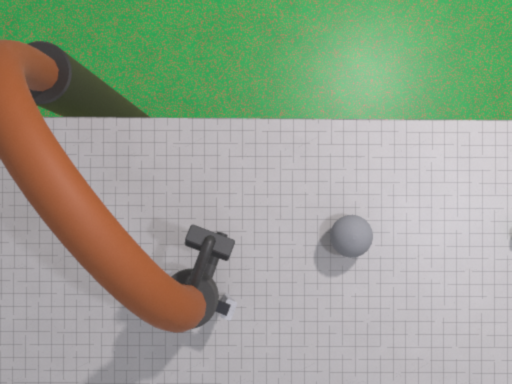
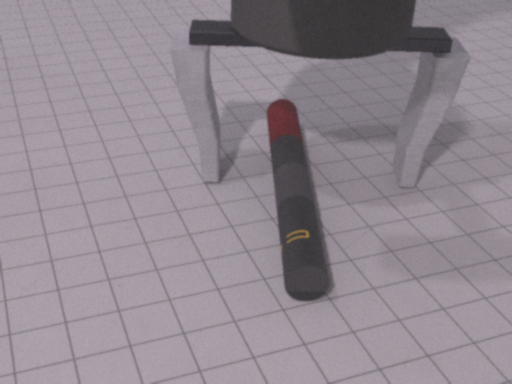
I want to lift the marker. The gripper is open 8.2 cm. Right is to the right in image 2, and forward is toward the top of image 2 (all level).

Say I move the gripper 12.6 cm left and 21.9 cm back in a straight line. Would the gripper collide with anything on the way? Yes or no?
Yes
